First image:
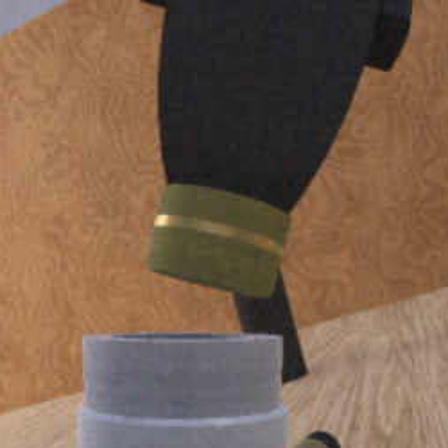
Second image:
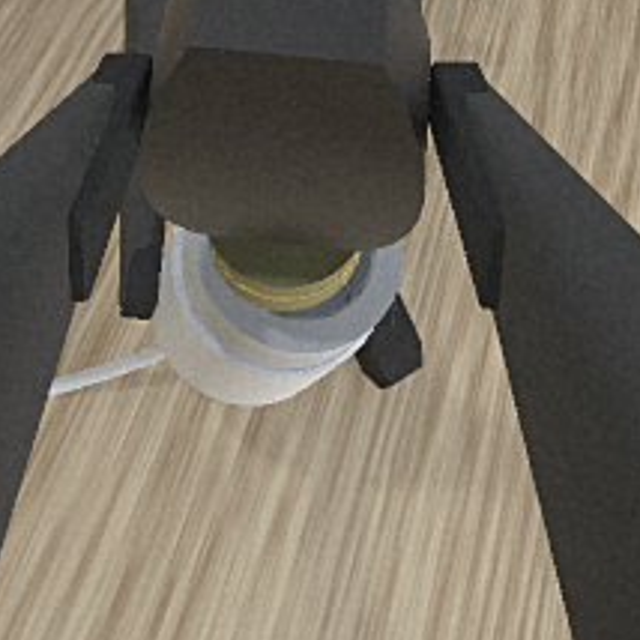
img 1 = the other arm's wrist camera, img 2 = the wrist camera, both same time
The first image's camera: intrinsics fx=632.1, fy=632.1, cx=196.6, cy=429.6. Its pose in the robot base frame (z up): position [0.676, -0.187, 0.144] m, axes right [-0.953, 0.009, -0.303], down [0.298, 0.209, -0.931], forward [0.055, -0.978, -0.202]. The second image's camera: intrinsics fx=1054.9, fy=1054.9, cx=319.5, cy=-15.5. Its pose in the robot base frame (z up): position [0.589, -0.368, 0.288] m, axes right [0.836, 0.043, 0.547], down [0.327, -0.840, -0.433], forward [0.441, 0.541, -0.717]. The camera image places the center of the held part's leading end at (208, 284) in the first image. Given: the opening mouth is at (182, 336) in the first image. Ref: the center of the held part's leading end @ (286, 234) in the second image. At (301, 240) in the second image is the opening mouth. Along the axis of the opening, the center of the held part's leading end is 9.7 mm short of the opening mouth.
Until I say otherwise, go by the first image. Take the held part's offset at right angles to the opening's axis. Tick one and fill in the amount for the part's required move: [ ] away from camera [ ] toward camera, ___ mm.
Toward camera, 2.7 mm
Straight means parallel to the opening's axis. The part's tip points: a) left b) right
a
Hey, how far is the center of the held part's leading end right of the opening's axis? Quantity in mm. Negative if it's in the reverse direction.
4.8
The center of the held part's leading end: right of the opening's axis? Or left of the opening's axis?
right
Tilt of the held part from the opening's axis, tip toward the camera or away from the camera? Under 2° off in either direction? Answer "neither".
neither
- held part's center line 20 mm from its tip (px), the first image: (233, 176)
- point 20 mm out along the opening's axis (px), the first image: (182, 225)
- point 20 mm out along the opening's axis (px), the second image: (333, 202)
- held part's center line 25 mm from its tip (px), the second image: (287, 180)
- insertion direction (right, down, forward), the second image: [-0.26, 0.49, 0.83]
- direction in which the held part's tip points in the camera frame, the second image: [-0.03, 0.51, 0.86]
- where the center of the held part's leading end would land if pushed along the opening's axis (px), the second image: (272, 252)
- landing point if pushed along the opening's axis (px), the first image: (208, 335)
